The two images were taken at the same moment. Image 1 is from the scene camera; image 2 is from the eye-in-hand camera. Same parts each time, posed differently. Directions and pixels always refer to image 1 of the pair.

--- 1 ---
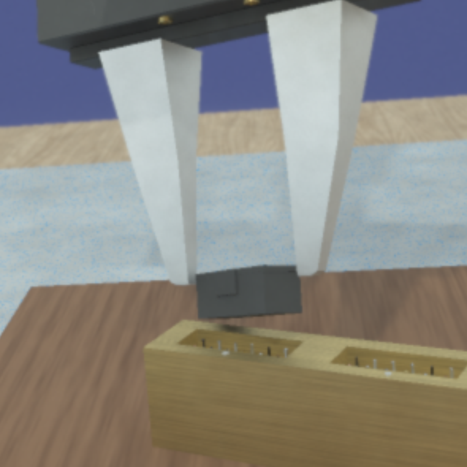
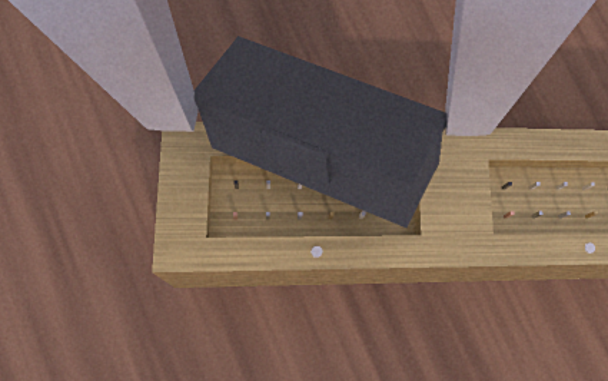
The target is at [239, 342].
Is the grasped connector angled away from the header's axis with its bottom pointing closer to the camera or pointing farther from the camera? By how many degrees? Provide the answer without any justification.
20.9° closer

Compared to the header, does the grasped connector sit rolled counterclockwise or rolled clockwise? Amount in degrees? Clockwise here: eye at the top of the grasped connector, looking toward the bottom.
28.2° clockwise

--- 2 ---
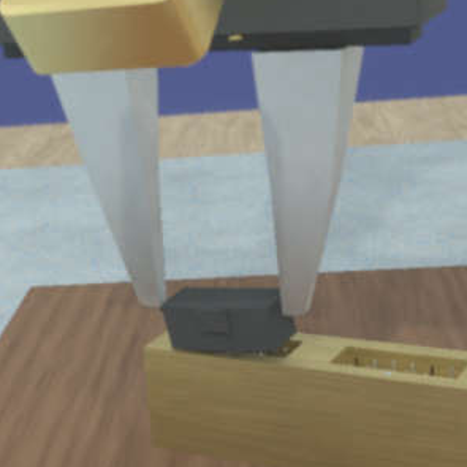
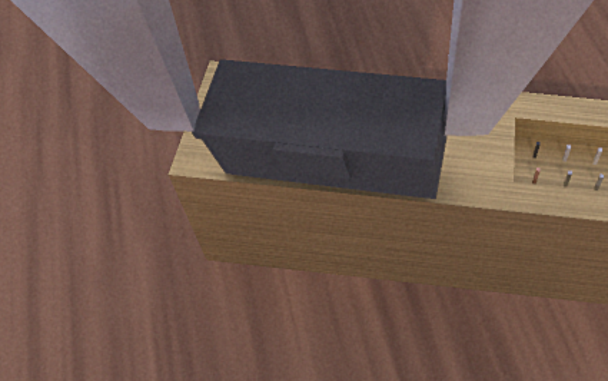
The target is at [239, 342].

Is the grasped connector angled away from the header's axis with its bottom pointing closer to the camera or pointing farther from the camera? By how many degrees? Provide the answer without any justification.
2.2° farther

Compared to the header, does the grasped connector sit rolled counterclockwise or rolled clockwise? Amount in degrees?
4.5° clockwise

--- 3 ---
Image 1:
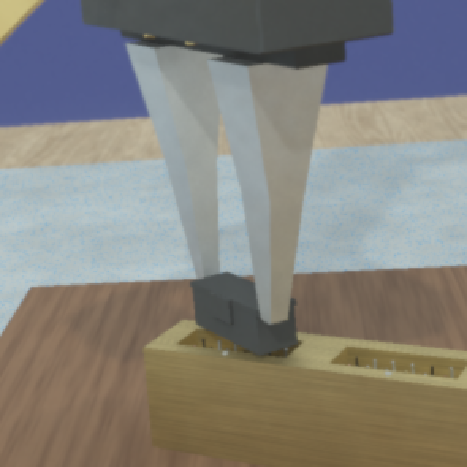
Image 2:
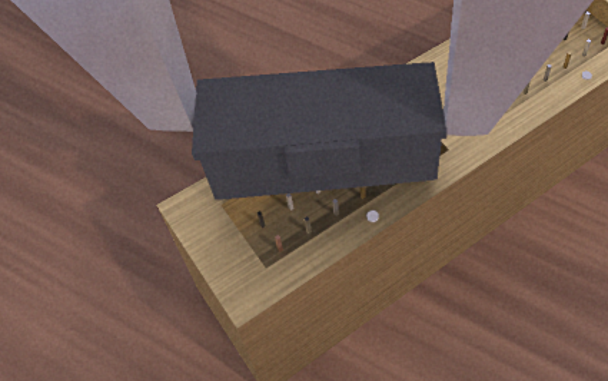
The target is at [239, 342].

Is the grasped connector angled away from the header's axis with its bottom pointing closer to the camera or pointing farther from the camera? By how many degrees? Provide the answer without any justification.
0.1° farther

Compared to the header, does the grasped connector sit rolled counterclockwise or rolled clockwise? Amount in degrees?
31.0° clockwise

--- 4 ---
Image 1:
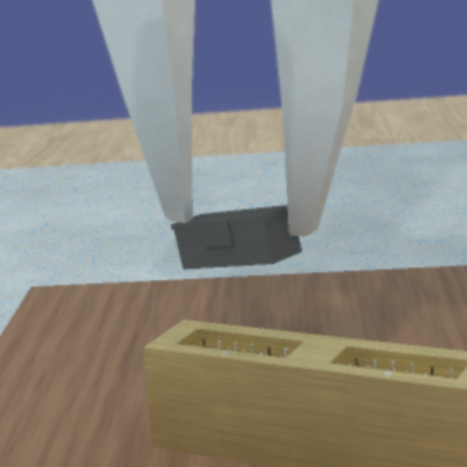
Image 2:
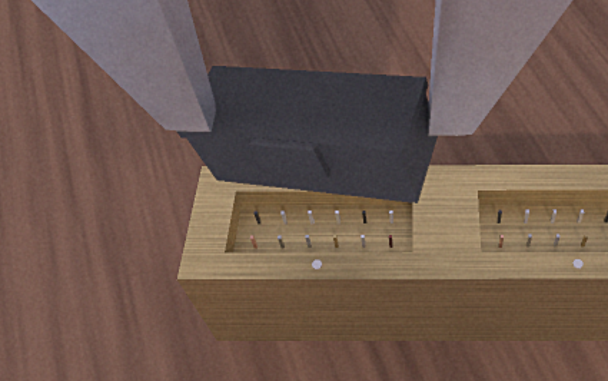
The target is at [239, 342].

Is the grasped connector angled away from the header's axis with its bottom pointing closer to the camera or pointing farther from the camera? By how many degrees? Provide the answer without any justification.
7.6° closer

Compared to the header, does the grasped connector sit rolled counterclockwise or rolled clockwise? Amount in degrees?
14.3° clockwise

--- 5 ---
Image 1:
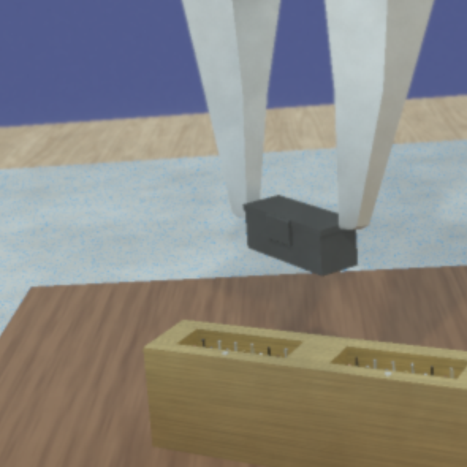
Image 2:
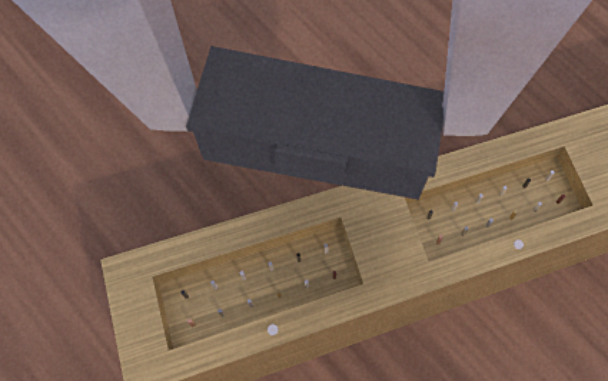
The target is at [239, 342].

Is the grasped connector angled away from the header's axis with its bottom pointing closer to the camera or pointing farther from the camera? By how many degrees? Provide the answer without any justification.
2.2° farther

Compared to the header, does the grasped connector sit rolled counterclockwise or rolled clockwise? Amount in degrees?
28.6° clockwise

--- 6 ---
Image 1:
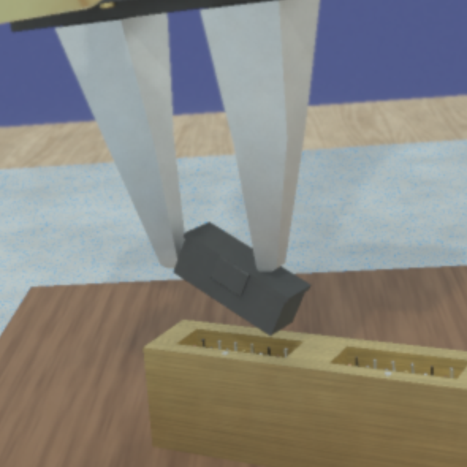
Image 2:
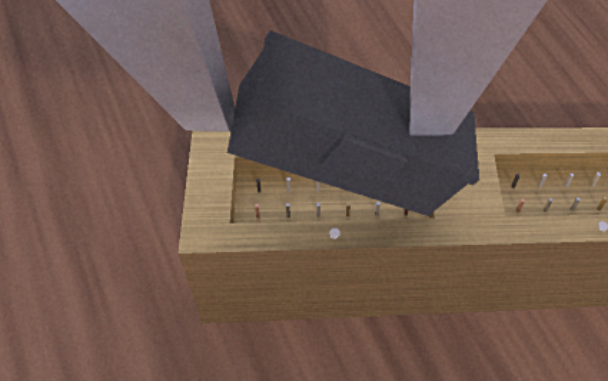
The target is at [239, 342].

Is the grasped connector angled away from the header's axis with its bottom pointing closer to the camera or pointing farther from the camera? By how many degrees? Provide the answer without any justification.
13.1° farther

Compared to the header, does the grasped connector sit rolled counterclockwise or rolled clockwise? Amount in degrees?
4.9° clockwise
